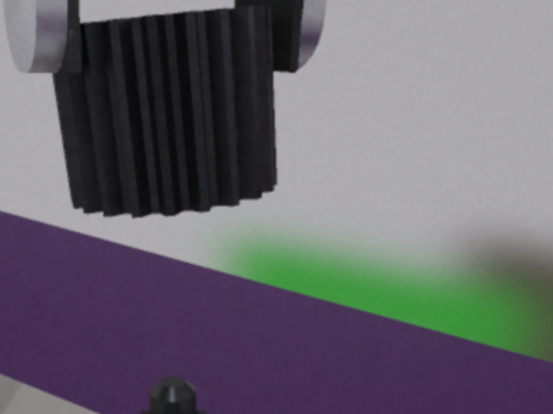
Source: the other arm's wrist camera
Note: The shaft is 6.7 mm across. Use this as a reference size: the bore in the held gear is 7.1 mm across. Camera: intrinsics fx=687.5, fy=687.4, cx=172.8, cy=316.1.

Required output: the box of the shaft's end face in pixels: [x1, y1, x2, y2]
[159, 376, 185, 387]
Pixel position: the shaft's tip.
(172, 381)
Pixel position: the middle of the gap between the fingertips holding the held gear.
(166, 71)
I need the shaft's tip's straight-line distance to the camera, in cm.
9.8 cm
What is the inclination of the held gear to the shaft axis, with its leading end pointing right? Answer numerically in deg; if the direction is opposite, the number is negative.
4.8
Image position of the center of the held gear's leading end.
(173, 191)
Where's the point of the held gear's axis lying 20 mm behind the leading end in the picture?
(157, 20)
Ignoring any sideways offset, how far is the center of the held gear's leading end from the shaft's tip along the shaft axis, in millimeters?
27.1 mm
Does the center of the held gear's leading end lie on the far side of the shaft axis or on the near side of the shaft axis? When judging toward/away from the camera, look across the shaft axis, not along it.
Near side
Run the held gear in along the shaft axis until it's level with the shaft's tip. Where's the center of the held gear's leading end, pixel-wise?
(175, 385)
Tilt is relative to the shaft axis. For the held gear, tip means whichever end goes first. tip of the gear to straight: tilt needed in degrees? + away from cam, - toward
-2.3°
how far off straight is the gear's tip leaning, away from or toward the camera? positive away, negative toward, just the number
+2.3°
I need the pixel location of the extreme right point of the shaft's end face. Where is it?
(185, 381)
